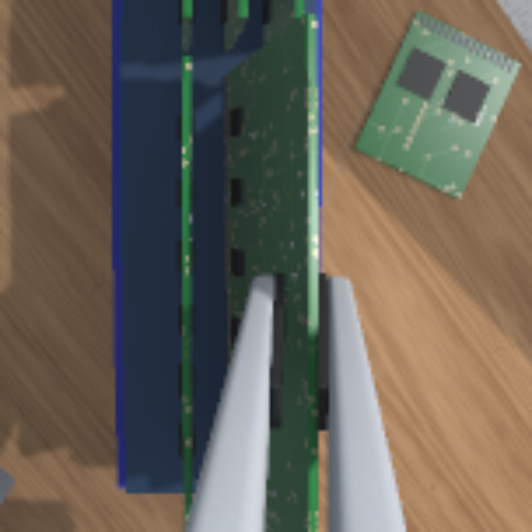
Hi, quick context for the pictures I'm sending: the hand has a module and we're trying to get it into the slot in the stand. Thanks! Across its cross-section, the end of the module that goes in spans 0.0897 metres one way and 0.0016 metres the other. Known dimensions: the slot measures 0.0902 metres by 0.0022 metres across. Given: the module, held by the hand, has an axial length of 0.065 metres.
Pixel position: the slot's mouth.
(226, 274)
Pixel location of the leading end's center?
(230, 283)
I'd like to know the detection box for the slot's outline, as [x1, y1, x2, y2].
[222, 83, 232, 454]
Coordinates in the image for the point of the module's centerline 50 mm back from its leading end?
(288, 303)
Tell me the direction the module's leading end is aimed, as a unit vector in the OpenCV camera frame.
[-0.21, -0.04, 0.98]
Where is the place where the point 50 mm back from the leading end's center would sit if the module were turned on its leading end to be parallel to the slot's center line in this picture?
(244, 328)
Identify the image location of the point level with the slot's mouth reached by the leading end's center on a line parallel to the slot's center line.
(226, 273)
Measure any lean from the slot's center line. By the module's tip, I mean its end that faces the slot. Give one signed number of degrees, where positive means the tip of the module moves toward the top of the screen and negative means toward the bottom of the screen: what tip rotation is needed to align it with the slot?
5
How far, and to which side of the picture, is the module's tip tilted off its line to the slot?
8° to the left
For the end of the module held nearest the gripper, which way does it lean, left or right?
right
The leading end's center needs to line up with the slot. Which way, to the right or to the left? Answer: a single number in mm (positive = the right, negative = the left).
0.0
